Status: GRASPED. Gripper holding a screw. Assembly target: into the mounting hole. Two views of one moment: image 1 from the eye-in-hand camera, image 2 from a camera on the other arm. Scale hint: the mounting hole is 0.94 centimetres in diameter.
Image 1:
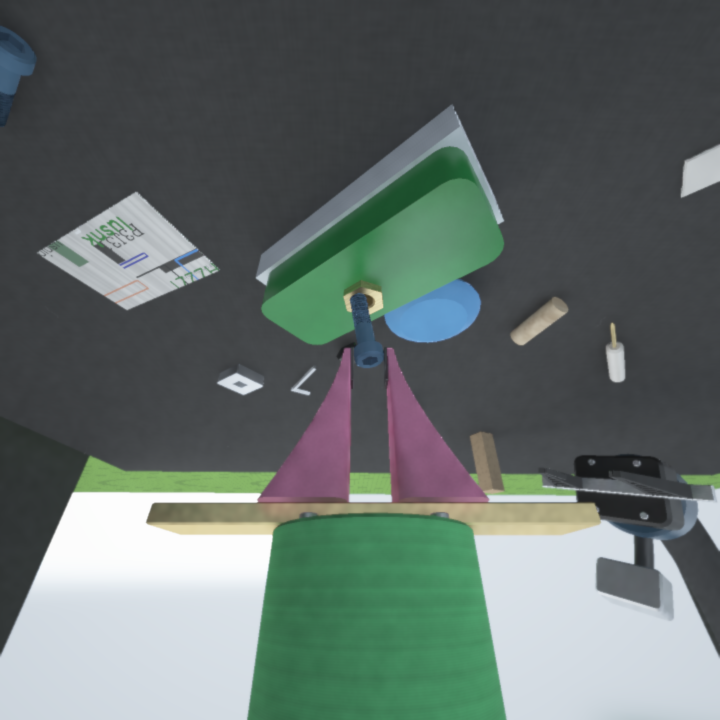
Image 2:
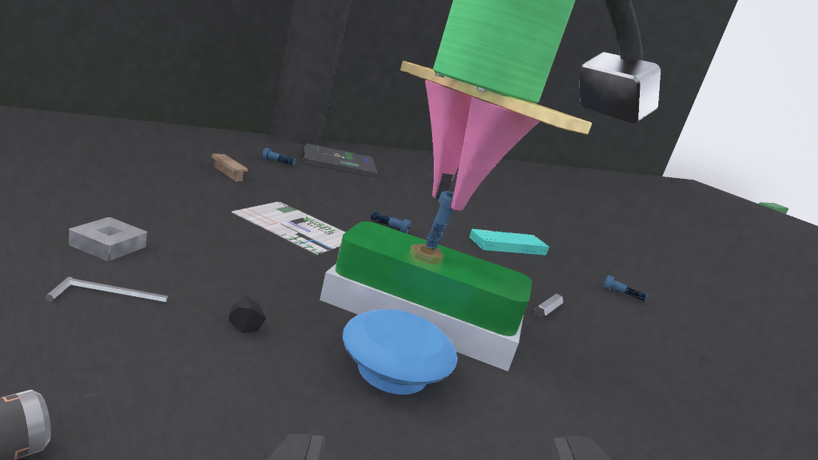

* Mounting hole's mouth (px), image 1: [363, 302]
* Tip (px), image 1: [357, 298]
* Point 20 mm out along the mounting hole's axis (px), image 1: [364, 335]
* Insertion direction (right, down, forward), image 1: [0.00, -0.84, 0.54]
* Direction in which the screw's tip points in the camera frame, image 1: [-0.15, -0.83, 0.53]
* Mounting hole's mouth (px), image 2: [427, 250]
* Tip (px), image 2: [431, 245]
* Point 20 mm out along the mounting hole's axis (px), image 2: [436, 219]
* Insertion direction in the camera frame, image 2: [-0.25, 0.91, 0.34]
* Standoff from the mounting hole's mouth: 2 mm
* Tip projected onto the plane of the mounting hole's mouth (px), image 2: [430, 248]
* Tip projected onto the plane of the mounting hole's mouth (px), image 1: [357, 296]

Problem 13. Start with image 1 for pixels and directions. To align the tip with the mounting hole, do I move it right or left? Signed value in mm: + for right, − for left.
3

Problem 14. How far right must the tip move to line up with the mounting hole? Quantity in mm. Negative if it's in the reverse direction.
3

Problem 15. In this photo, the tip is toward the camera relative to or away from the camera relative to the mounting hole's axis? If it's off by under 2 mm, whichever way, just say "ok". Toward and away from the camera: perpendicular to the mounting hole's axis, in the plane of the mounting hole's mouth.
Toward

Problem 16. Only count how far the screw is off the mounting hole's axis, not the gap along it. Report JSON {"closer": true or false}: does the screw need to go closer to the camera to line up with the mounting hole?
{"closer": false}

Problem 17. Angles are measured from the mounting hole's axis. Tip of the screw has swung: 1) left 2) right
1

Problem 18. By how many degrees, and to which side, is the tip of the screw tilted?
9° to the left

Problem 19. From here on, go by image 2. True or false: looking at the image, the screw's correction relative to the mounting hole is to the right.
False

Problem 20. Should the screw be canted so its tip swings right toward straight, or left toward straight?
Right

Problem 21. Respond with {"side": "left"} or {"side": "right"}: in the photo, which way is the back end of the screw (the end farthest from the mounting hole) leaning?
{"side": "right"}
